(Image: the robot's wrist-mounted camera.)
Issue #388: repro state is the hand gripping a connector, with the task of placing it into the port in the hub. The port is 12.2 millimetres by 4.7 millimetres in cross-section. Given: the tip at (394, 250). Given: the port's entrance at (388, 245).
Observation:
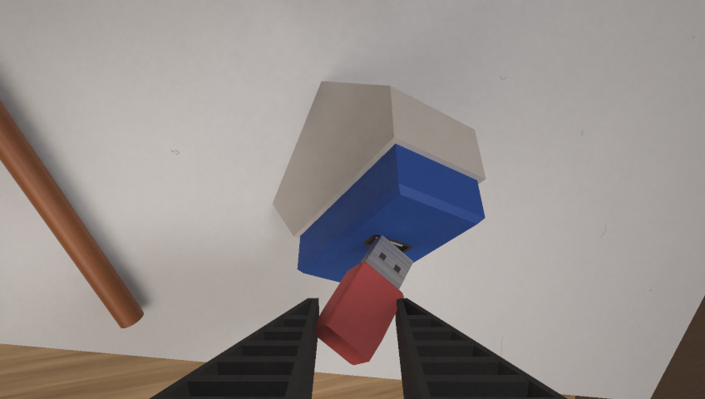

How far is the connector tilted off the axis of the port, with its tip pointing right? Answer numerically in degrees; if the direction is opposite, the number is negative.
+27

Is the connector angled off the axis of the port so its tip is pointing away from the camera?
Yes

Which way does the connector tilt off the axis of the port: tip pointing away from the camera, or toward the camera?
Away

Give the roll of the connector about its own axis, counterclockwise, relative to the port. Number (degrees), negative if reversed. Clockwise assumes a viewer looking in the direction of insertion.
+3

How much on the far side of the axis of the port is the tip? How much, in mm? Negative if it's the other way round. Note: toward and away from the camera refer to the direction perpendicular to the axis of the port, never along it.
-2

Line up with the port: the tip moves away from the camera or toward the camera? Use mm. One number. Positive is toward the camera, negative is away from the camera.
-2

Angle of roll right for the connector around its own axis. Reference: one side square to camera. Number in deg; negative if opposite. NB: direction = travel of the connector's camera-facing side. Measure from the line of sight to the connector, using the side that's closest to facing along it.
+18

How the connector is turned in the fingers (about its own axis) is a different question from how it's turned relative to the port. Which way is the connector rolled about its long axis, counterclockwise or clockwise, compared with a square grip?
Clockwise

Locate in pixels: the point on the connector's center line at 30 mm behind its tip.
(343, 338)

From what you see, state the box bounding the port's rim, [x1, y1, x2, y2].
[366, 236, 409, 253]

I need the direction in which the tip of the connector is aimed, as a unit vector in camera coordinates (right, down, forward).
[0.47, -0.64, 0.61]

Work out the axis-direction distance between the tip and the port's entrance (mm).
3 mm

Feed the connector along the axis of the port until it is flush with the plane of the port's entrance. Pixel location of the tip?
(393, 241)
